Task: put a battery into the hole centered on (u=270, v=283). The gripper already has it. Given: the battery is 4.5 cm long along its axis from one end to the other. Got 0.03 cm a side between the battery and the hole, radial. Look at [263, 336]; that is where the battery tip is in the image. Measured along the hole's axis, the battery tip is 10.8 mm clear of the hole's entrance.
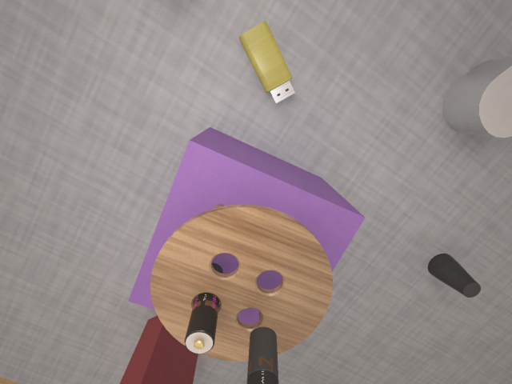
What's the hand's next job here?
Swing the battery's rear end 5 degrees to the right and 3 degrees toward the viewer, pivoting on its tip. Shift the battery 5.2 mm to the right and 16.0 mm toward the viewer. Then push it straight in.
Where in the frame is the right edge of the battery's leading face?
[276, 335]
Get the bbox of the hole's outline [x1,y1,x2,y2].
[256, 271, 283, 294]
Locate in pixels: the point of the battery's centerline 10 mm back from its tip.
[263, 359]
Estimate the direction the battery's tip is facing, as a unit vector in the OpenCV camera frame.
[0.03, -0.37, 0.93]
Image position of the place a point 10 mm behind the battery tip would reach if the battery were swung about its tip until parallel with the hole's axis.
[265, 358]
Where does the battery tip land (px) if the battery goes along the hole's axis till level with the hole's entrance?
[261, 316]
